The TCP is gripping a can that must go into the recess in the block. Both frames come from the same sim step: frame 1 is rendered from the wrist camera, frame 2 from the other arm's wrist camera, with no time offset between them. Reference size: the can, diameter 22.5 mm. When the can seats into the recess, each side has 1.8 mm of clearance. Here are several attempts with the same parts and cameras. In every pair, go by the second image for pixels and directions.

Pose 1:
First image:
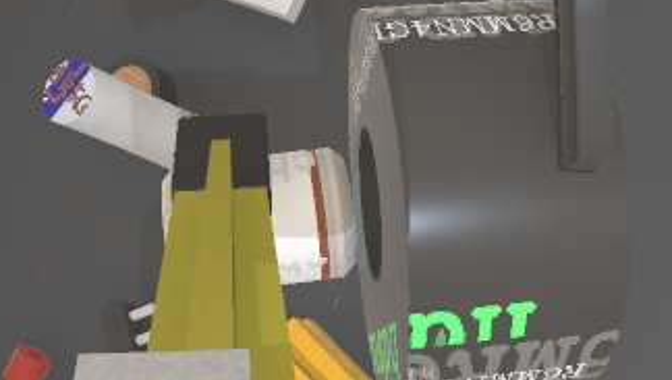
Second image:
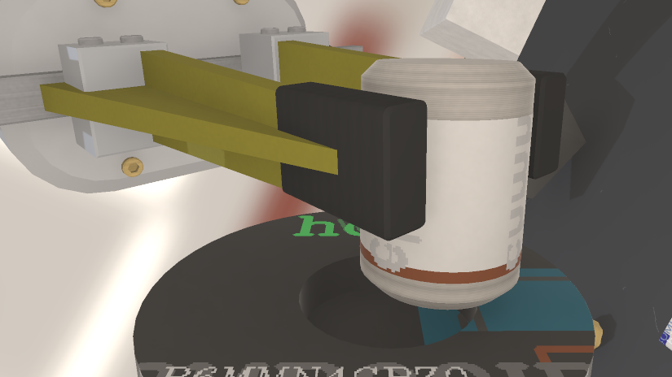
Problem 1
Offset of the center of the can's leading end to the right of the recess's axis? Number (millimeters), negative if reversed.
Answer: 7.2
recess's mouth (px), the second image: (387, 293)
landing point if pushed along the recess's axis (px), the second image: (436, 295)

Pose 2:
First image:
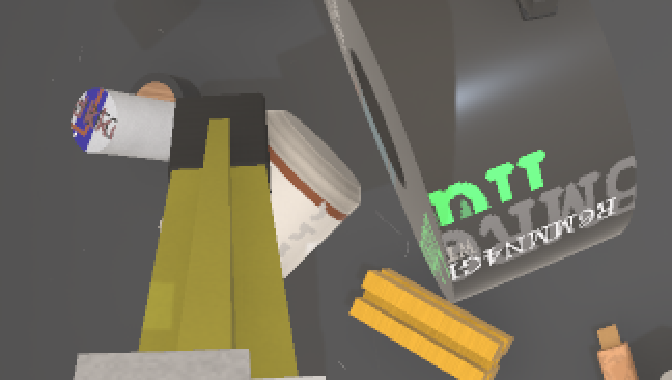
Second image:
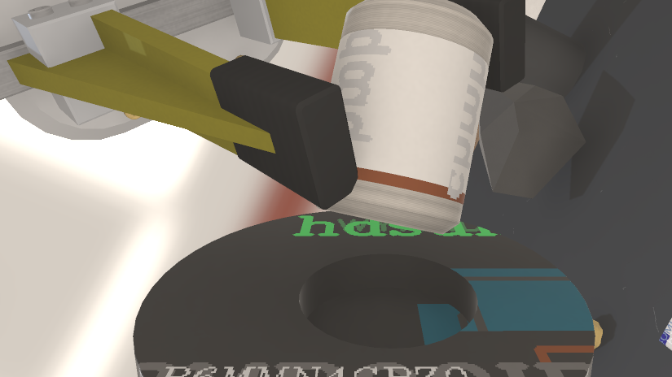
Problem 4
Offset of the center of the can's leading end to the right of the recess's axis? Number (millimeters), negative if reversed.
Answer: -1.3
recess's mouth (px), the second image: (387, 293)
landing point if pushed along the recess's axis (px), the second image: (379, 287)

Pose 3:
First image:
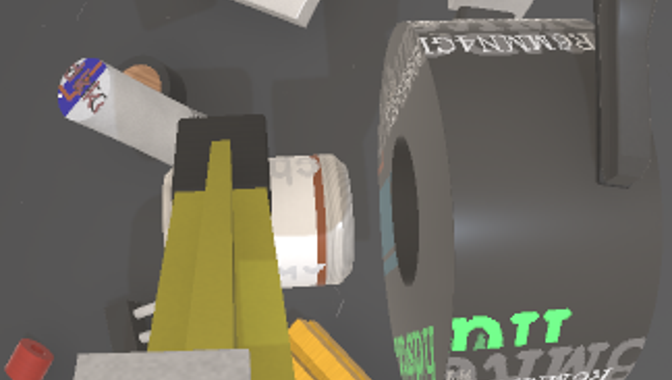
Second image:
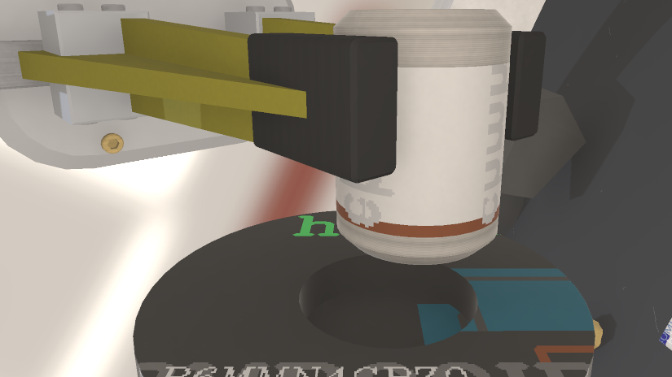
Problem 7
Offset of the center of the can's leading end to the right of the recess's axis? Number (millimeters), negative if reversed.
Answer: 3.9
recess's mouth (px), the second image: (387, 293)
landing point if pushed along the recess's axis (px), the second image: (413, 293)

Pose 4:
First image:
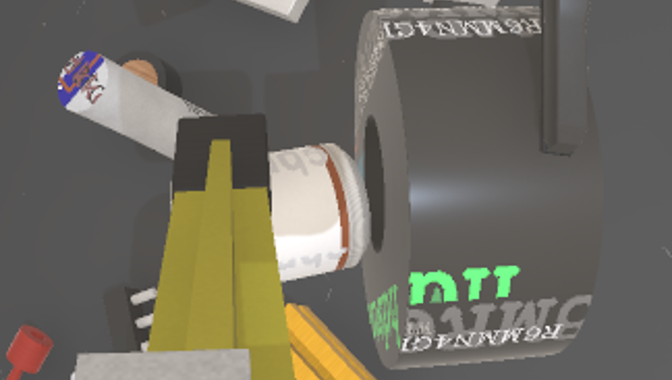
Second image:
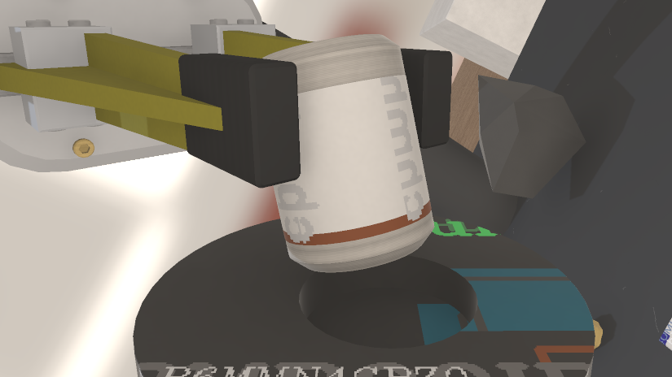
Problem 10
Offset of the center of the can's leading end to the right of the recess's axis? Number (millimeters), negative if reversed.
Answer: -3.6
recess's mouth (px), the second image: (387, 293)
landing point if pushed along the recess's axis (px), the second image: (364, 279)

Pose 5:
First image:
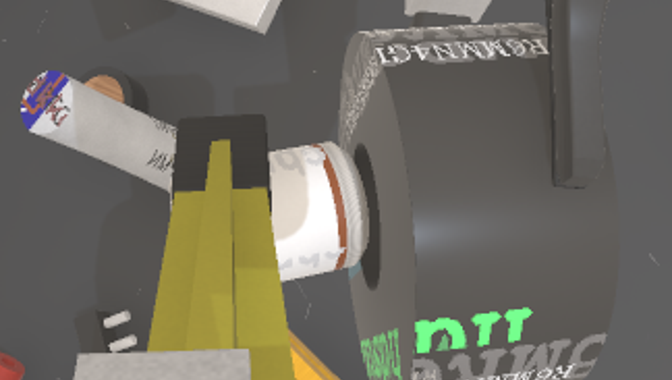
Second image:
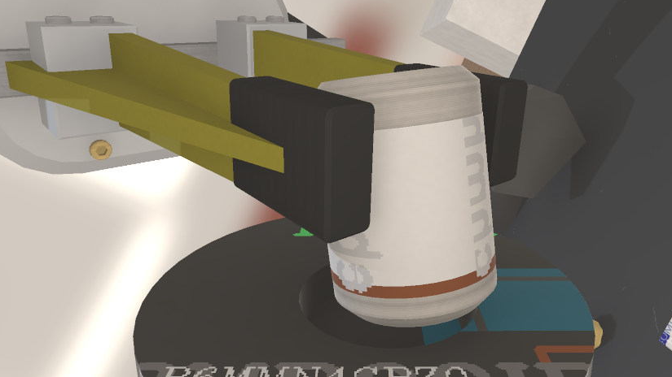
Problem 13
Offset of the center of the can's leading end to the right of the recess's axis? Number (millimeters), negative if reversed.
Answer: 4.0
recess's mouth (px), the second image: (387, 293)
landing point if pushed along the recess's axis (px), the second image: (415, 306)

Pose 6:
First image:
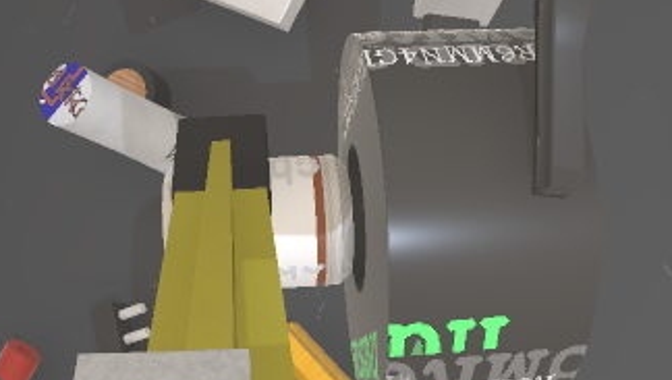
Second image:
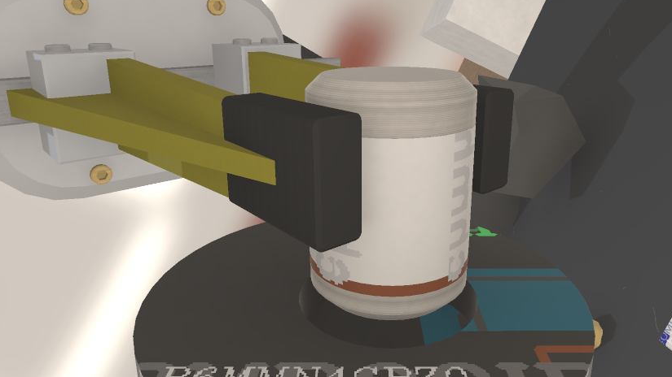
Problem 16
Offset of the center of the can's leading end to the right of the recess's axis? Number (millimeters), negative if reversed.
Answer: 0.0
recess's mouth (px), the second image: (387, 293)
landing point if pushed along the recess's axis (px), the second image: (387, 293)
